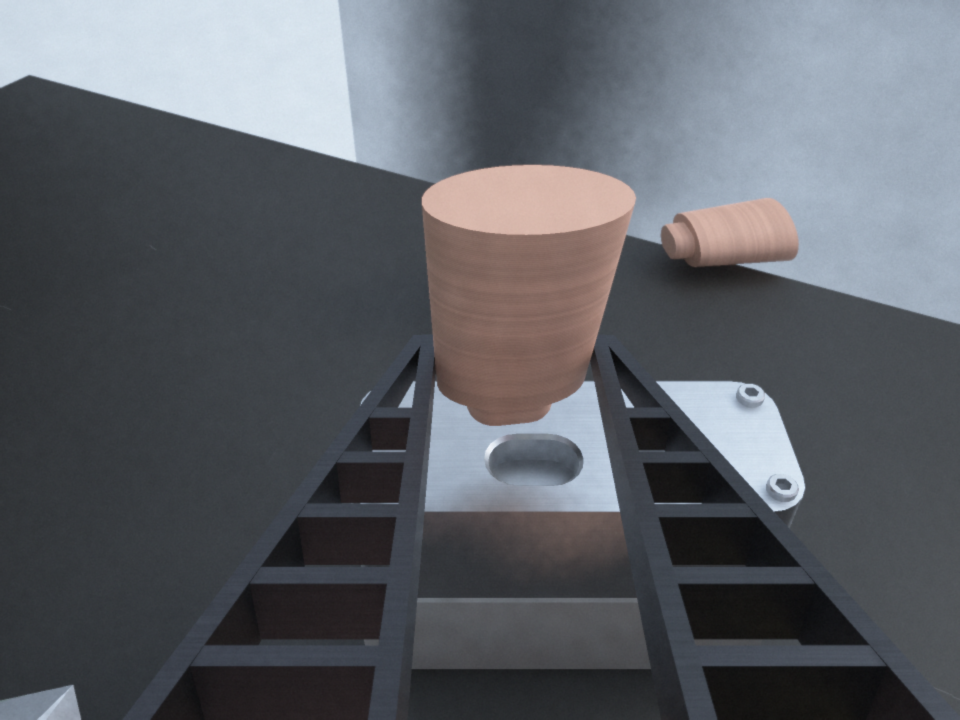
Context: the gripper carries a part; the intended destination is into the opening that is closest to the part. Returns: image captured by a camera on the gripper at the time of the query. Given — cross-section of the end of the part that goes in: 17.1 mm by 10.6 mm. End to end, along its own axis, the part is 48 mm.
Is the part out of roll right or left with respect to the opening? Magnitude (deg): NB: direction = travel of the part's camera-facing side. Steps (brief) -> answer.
Across its tip, its midline runs from x=469, y=410 to x=547, y=402
Matched to the opening, that would run from x=468, y=404 to x=548, y=407
So it's rolled about 11° right
=> 11° right
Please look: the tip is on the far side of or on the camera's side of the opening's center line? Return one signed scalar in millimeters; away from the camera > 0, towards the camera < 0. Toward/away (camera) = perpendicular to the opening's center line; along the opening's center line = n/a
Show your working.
Tip at x=508, y=406, opening at x=533, y=459
Gap along the axis ≈ 16.7 mm
Pushed straight in, it lands at x=507, y=461
Its miss has a component of 3.5 px towards the camera
Scale that way ≈ 3.54 px/mm
Offset = 3.5 / 3.54 = 1.0 mm
=> -1.0
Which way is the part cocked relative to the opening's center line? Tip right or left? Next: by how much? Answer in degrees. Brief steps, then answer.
Tip at x=508, y=406
30 mm back along its center line: x=521, y=286
If it were straight, that would be at x=512, y=286
The difference has a component of 8.6 px right
At about 5.69 px/mm, that's 8.6 / 5.69 = 1.5 mm
Its rear end leans asin(1.5 / 30) = 3° that way, so its tip points left
=> 3° left
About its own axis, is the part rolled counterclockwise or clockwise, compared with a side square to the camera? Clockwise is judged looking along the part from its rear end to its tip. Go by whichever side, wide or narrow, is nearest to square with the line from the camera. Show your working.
Across its tip, its midline runs from x=469, y=410 to x=547, y=402
Square to the camera, that would run from x=468, y=402 to x=548, y=410
So it's rolled about 17° counterclockwise
=> counterclockwise
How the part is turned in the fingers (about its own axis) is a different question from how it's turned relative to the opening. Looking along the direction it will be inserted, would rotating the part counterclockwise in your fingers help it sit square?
No
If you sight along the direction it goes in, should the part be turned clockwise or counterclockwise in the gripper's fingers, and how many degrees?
Clockwise, 11 degrees
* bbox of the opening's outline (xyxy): [488, 436, 579, 482]
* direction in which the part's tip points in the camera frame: [-0.05, 0.74, 0.67]
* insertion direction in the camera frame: [0.00, 0.74, 0.67]
